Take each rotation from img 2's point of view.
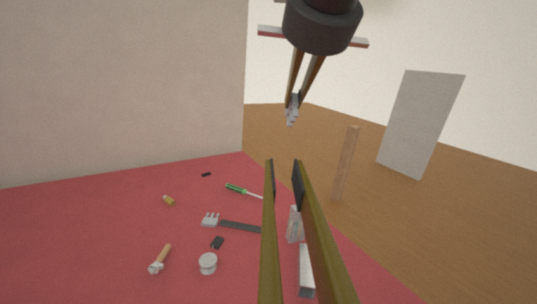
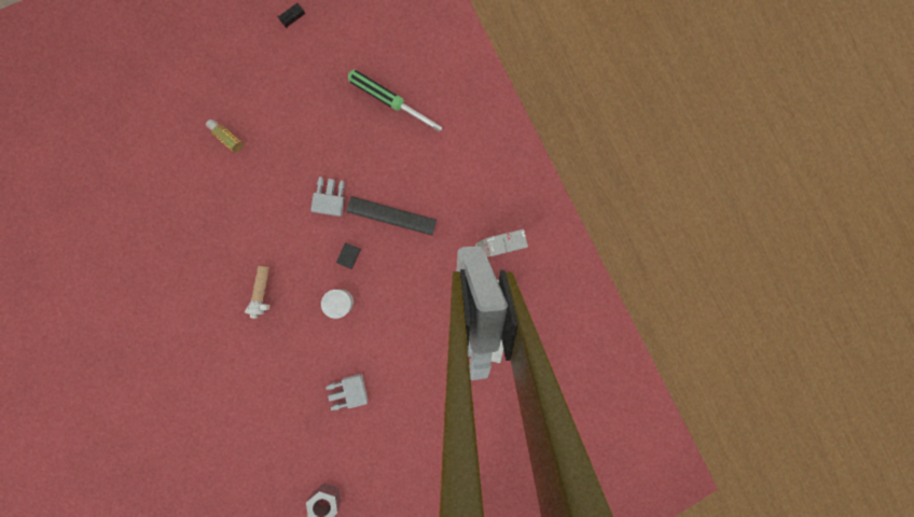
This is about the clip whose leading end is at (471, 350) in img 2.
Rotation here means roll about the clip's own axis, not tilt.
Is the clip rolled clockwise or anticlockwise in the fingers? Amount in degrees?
8° anticlockwise
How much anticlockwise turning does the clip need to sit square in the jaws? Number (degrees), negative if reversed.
-8
